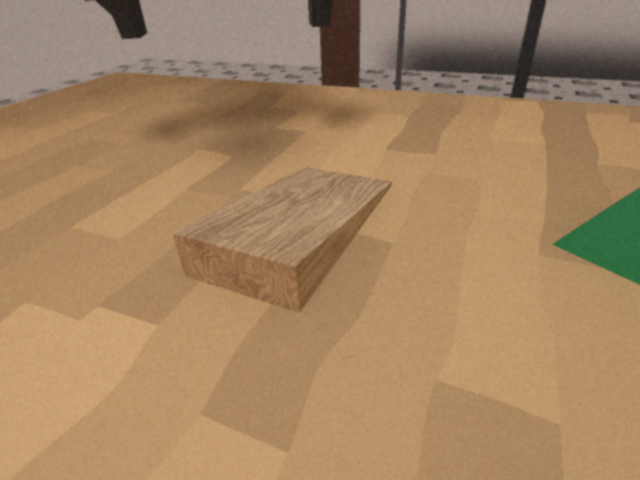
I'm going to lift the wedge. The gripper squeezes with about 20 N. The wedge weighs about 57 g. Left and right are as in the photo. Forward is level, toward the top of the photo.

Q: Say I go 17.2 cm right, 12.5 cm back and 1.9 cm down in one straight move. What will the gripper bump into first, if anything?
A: Nothing
